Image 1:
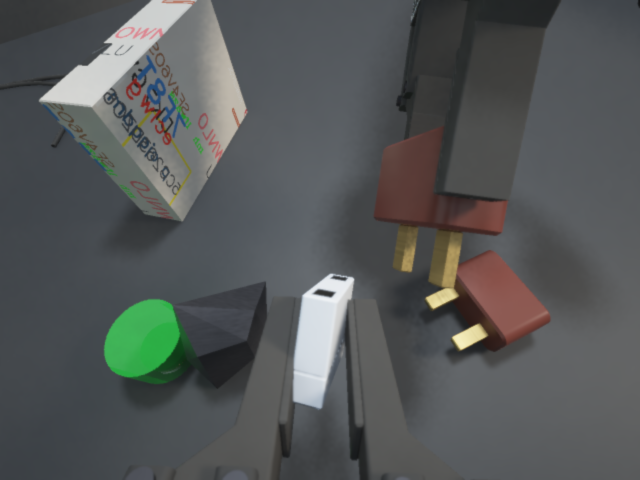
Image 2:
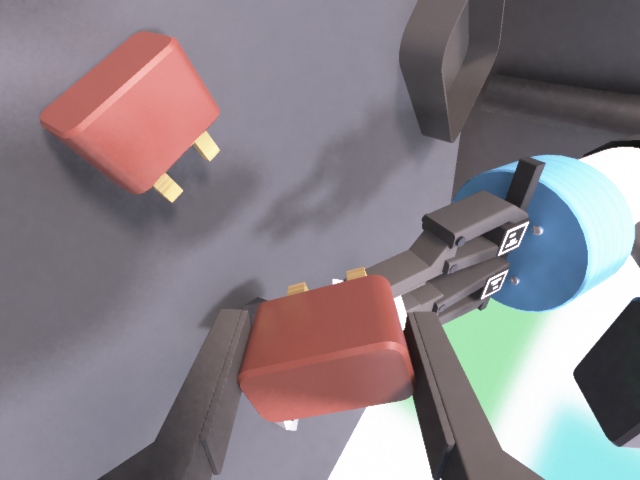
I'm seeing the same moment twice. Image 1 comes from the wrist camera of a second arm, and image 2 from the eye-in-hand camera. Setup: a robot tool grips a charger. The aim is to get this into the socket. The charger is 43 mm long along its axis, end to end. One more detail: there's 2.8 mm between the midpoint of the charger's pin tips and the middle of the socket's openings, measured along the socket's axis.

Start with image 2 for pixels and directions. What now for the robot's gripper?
Turn the charger 28° clockwise, as seen from its back end. Move the charger 14.8 mm right and 29.2 mm farther from the camera. Then slide it straight in.
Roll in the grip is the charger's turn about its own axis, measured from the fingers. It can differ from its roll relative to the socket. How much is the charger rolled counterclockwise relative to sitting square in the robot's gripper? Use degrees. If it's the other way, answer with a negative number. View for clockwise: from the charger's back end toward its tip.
19
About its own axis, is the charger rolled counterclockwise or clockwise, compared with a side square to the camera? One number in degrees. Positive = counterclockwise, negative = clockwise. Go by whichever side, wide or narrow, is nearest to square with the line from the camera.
19
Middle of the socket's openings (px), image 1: (332, 284)
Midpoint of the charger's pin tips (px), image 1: (419, 277)
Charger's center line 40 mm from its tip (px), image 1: (439, 152)
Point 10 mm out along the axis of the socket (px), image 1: (338, 248)
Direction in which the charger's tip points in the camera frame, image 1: [-0.14, 0.99, 0.08]
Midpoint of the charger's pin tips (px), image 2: (327, 280)
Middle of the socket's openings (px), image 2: (369, 329)
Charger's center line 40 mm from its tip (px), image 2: (326, 378)
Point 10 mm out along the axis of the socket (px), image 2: (372, 349)
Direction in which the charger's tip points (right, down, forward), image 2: [0.02, -0.51, 0.86]
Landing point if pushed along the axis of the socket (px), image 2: (327, 275)
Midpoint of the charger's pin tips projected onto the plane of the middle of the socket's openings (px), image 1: (417, 285)
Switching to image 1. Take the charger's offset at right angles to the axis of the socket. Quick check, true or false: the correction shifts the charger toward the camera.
True
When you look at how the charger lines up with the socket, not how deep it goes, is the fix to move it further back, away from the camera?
No
